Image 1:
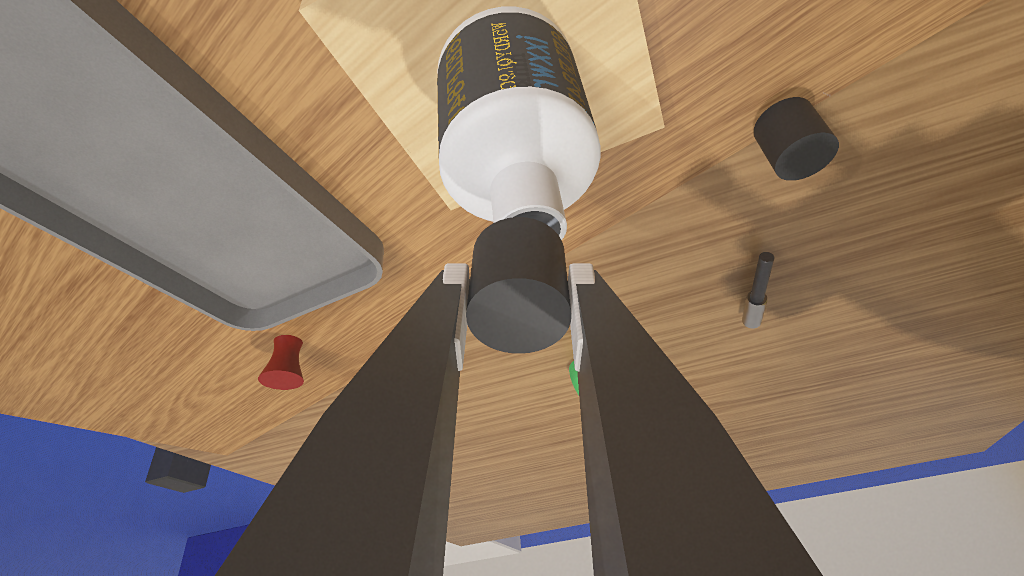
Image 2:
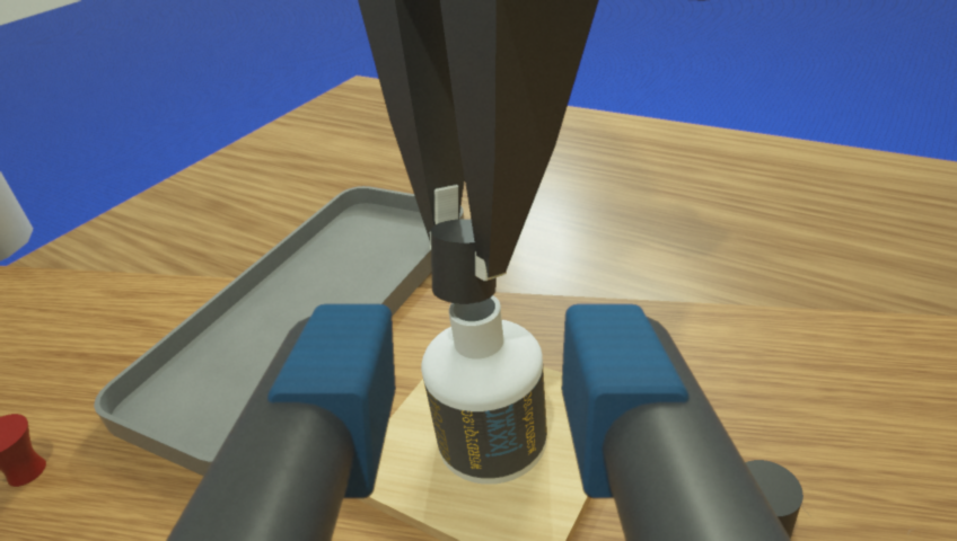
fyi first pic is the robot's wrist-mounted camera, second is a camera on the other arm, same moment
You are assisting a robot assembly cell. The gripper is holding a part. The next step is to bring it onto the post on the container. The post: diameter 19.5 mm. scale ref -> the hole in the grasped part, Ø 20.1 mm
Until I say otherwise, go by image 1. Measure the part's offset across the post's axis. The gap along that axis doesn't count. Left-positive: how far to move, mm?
-4.1 mm
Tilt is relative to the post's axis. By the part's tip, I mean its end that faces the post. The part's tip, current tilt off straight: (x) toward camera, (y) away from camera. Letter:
y
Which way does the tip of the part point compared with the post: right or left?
Right
